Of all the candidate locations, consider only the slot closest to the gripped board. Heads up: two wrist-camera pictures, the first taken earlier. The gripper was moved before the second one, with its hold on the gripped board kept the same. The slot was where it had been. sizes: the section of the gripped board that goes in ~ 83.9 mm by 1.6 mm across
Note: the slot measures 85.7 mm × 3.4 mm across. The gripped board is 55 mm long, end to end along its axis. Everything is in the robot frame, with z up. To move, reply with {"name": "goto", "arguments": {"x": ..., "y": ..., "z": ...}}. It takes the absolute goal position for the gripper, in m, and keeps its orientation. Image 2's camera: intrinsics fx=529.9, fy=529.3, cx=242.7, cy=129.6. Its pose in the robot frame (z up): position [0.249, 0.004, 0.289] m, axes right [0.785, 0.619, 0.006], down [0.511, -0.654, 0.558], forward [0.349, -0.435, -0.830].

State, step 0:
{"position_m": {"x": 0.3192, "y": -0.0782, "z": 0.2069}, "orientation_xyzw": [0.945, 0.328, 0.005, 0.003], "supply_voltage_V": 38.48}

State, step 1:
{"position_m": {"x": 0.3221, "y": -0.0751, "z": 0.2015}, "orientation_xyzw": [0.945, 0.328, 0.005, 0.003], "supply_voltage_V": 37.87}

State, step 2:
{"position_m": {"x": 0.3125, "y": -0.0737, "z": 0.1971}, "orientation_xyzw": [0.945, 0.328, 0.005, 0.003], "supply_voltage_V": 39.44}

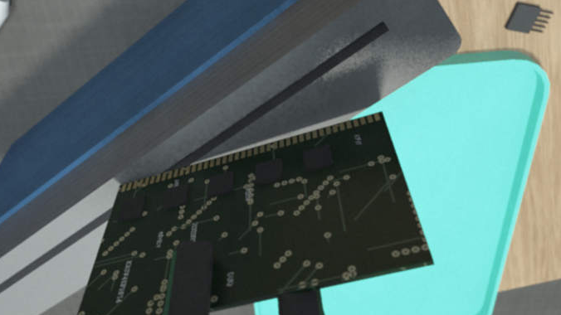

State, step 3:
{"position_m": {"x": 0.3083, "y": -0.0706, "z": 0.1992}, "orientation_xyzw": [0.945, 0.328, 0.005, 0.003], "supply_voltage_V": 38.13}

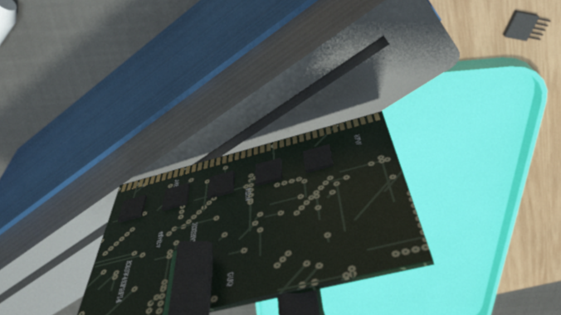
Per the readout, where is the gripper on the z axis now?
0.1992 m
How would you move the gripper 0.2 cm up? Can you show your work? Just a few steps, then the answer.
Now at {"x": 0.3083, "y": -0.0706, "z": 0.1992}
Move by {"x": 0.0000, "y": 0.0000, "z": 0.0020}
x: 0.3083 + 0.0000 = 0.3083
y: -0.0706 + 0.0000 = -0.0706
z: 0.1992 + 0.0020 = 0.2012
Answer: {"name": "goto", "arguments": {"x": 0.3083, "y": -0.0706, "z": 0.2012}}
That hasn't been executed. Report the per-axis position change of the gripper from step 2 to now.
{"x": -0.0042, "y": 0.0031, "z": 0.0021}
